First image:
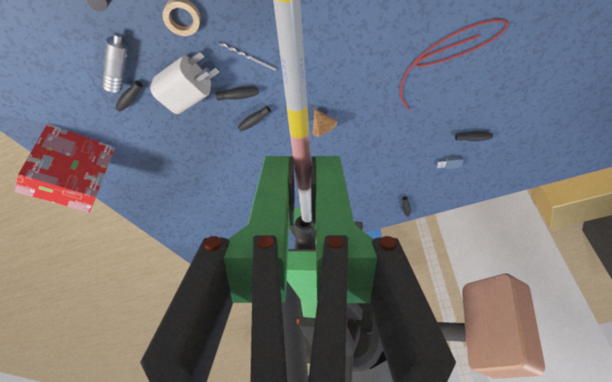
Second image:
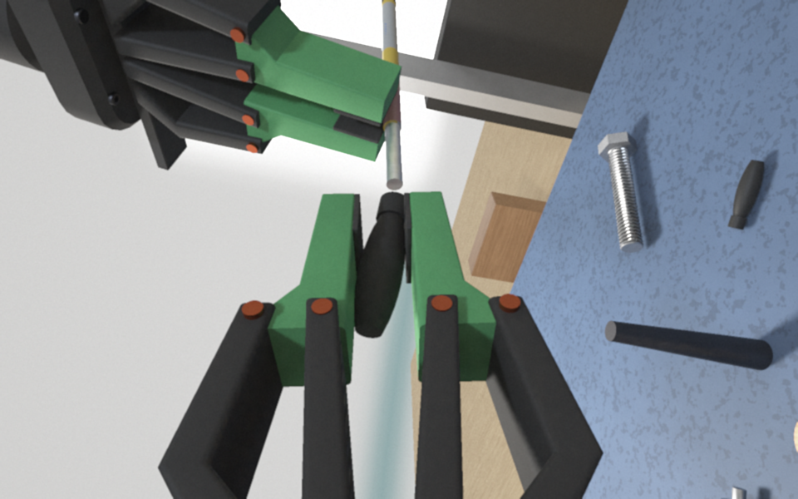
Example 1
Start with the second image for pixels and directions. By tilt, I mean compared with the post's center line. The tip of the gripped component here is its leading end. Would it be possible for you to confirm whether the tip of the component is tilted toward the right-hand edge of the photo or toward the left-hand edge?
It is tilted toward the right-hand edge.

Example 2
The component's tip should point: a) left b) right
a

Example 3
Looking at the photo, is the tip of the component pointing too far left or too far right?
It's pointing too far right.

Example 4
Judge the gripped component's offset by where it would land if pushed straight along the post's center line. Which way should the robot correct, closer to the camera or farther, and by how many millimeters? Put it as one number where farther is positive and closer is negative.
-2 mm
